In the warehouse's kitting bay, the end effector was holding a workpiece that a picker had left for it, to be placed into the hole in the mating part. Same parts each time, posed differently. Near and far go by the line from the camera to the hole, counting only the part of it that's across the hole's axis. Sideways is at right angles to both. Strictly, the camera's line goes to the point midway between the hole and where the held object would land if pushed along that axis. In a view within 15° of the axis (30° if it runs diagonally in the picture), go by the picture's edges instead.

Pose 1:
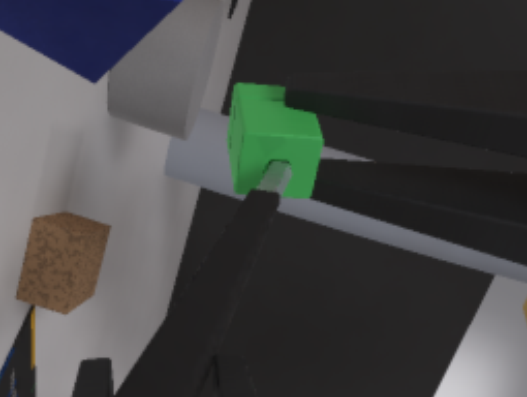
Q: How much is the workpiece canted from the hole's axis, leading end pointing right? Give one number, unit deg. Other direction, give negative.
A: +18
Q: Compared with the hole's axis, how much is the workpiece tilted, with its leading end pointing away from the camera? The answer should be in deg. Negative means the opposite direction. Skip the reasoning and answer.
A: +10
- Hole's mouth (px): (278, 167)
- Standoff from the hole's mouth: 2 mm

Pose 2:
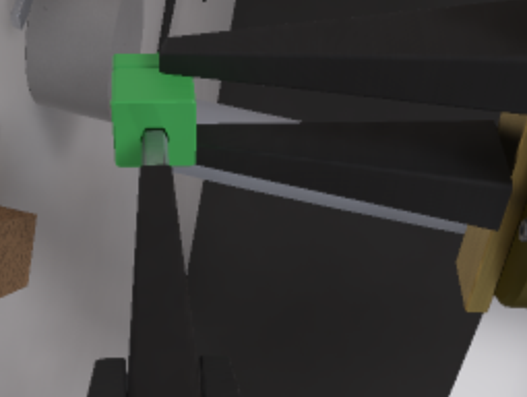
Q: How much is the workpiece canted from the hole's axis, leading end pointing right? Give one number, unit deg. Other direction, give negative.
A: 0
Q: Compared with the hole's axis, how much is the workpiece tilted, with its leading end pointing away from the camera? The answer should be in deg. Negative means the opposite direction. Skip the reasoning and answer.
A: 0
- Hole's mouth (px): (154, 135)
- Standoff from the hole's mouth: 0 mm

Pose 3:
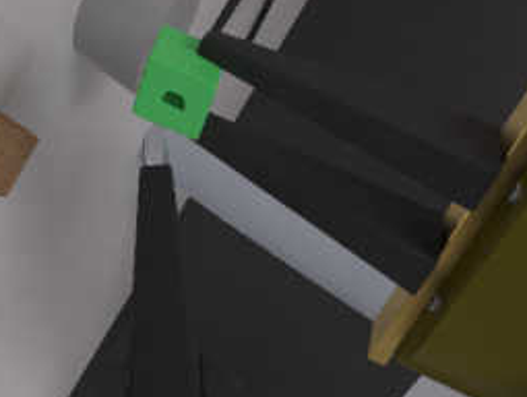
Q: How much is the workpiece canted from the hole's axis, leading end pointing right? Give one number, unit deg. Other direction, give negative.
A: -10
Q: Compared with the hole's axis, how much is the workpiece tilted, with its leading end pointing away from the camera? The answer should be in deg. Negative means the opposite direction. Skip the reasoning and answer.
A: 0
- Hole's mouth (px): (173, 100)
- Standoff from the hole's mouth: 31 mm

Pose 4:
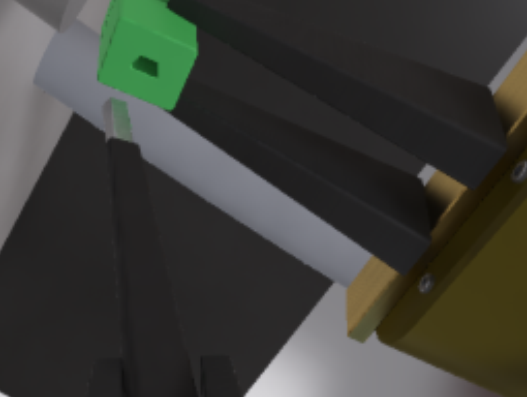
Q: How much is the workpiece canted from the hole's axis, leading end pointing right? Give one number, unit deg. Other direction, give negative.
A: -7
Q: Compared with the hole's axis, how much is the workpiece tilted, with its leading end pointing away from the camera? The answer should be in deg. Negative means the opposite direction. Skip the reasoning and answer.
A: -3
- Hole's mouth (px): (146, 66)
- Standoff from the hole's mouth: 11 mm

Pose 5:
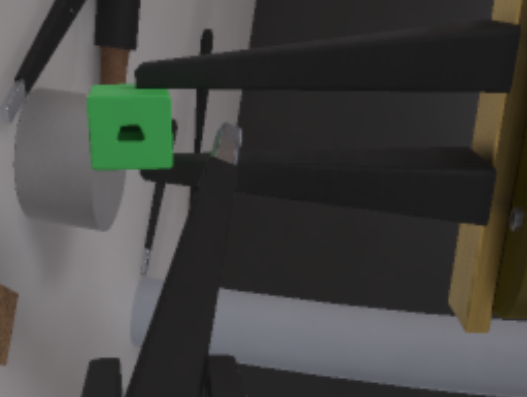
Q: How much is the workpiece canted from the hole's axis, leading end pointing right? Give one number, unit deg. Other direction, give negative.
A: +13
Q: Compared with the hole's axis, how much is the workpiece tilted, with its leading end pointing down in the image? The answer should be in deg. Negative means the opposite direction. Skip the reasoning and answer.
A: -20
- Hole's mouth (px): (130, 133)
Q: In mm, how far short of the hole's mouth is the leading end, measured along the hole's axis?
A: Unclear from nearly end-on: about 0 to 15 mm. A look from the side would settle it.

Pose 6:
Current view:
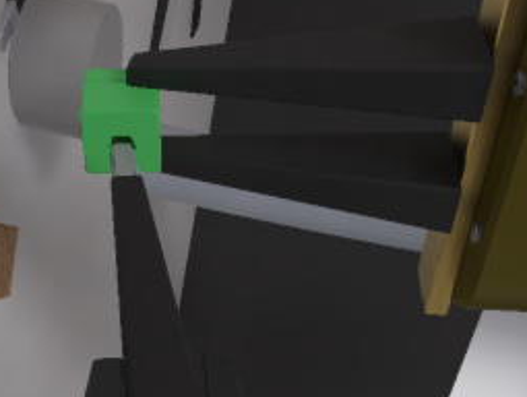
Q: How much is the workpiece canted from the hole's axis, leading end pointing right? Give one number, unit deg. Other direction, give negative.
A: -5
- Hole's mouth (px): (121, 143)
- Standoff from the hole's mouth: 10 mm

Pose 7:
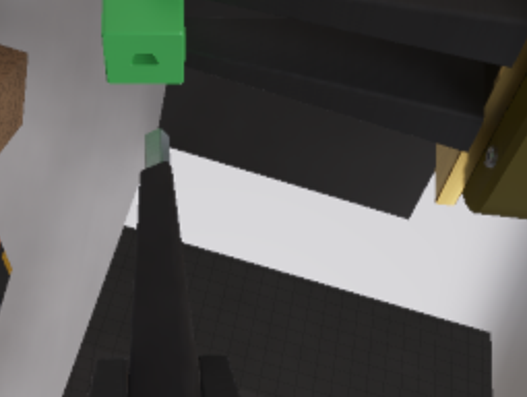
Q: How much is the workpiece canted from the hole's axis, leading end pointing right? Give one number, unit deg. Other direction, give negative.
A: 0
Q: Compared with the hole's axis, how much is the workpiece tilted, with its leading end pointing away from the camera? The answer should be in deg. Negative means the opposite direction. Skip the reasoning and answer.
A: +23
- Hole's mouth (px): (144, 60)
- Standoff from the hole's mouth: 20 mm

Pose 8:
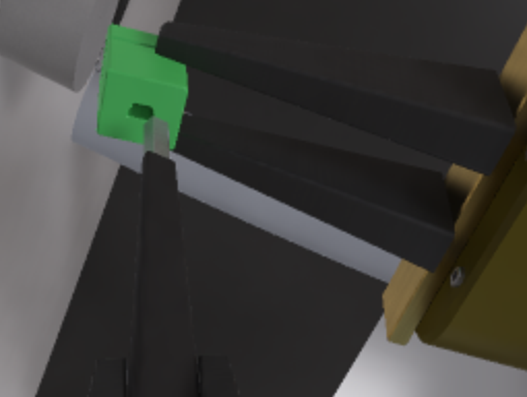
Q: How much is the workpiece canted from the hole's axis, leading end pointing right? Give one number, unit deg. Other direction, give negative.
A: 0
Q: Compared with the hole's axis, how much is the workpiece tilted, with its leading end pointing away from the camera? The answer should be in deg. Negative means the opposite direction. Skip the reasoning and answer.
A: -2
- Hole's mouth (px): (141, 112)
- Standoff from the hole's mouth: 7 mm
